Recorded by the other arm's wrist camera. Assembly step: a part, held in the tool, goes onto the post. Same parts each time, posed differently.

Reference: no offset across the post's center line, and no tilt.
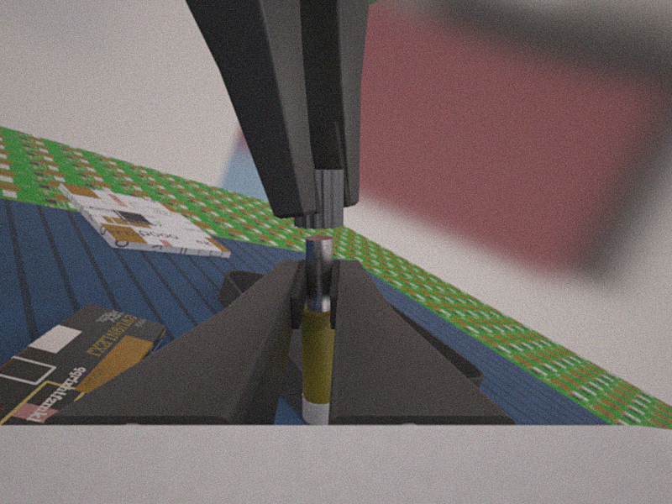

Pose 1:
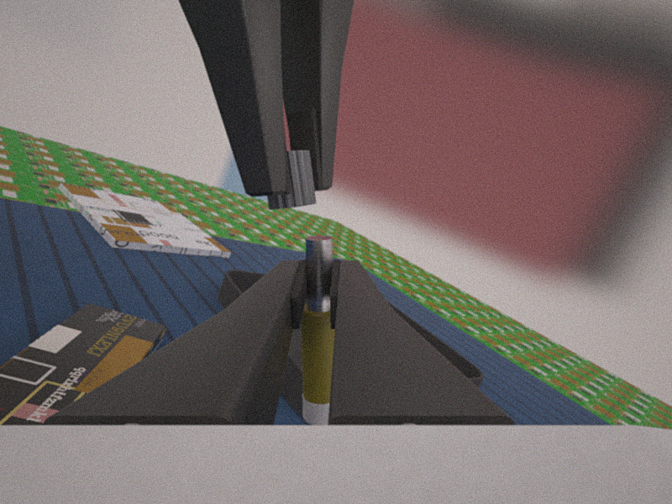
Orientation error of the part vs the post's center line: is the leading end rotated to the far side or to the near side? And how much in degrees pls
Near side, 4°
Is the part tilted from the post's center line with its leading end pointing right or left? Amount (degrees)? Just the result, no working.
Right, 7°
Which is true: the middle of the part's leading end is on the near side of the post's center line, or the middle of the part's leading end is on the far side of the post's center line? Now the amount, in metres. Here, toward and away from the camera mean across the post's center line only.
Far side, 0.008 m

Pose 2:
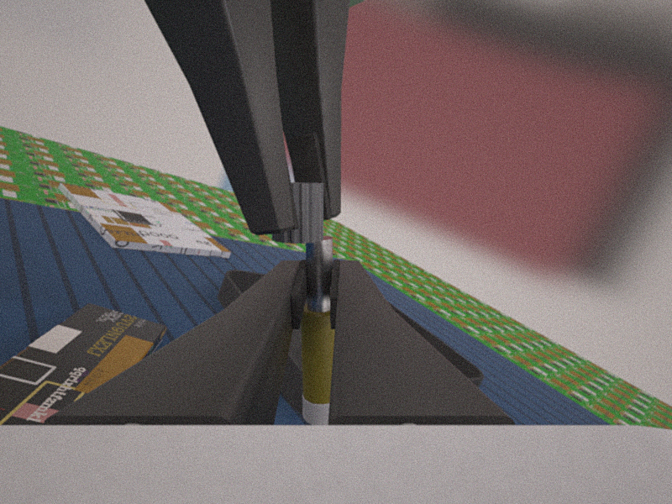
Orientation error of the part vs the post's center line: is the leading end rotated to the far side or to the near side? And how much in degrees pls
Near side, 2°
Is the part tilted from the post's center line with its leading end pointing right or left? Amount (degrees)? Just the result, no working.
Left, 1°
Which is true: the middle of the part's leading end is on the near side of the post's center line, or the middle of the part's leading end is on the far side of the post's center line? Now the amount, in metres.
Near side, 0.004 m

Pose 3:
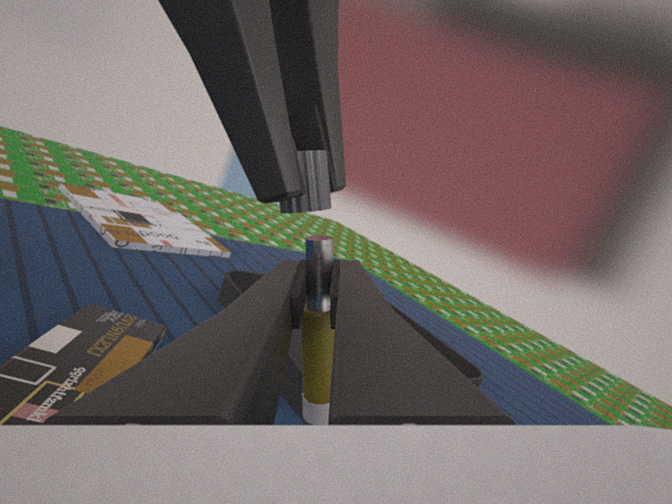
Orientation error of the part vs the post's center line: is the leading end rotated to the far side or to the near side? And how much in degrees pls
Near side, 3°
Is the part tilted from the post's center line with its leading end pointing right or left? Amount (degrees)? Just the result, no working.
Right, 5°
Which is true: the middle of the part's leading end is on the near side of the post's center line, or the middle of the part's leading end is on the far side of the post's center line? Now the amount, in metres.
Near side, 0.003 m

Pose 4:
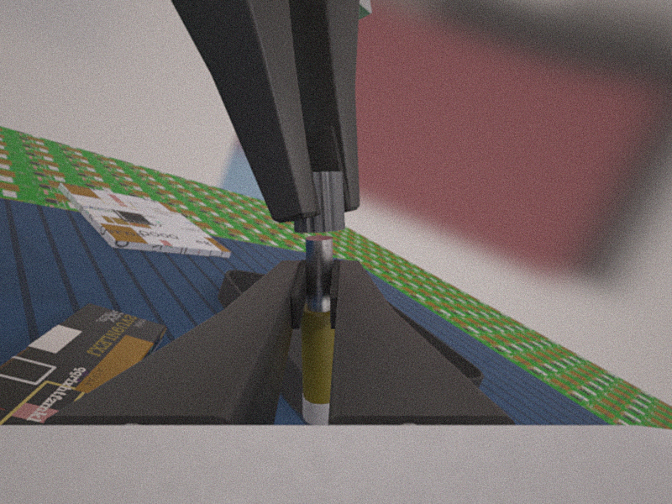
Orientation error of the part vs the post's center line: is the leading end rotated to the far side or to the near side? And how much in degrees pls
Near side, 5°
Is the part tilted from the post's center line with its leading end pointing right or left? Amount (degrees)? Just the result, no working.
Right, 3°
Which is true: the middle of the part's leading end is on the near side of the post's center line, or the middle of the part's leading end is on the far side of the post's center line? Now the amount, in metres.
Near side, 0.004 m

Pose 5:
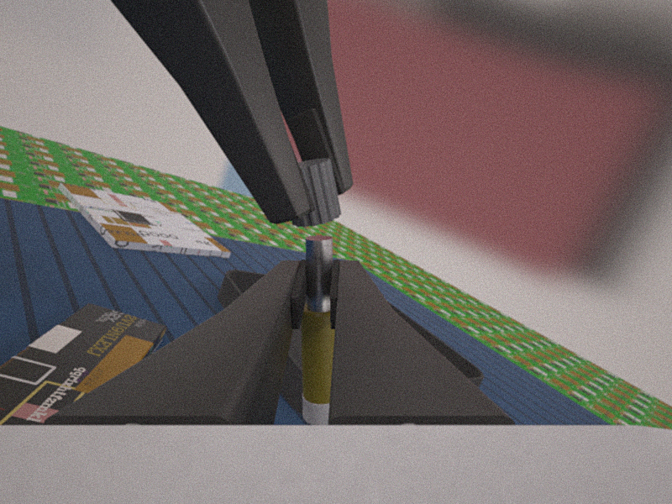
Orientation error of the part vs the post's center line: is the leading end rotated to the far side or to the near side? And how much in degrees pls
Far side, 7°
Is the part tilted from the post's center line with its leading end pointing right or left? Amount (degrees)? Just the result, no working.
Right, 11°
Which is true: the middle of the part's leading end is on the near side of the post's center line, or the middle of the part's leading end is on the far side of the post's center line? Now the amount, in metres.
Near side, 0.001 m
